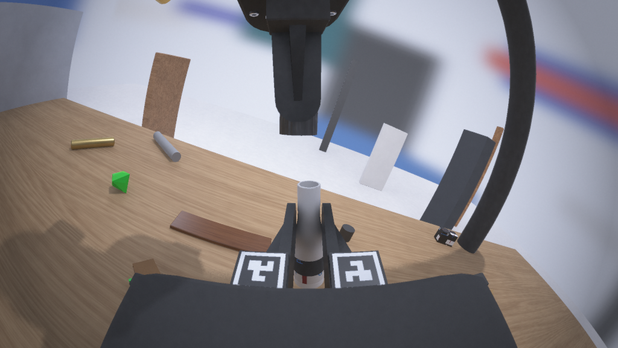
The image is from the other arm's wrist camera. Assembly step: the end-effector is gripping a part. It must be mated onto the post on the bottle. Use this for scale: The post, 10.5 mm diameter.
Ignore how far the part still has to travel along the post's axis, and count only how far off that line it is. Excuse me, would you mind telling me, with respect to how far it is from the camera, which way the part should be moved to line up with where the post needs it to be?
Nearer the camera
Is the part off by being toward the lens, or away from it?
Away from the lens, 3 mm.
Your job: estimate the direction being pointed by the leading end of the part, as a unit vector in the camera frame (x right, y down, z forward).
[-0.03, 0.97, 0.26]
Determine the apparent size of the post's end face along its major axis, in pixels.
23 px
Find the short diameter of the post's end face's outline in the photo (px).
8 px
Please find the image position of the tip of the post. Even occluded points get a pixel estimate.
[308, 184]
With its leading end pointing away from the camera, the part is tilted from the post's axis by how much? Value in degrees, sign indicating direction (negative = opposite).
-2
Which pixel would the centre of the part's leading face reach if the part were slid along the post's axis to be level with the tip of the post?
[298, 182]
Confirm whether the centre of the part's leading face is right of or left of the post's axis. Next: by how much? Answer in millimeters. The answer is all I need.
Left, 5 mm
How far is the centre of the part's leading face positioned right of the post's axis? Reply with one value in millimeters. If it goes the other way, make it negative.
-5
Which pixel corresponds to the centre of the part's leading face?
[298, 133]
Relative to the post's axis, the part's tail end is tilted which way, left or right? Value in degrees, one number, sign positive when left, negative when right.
-2
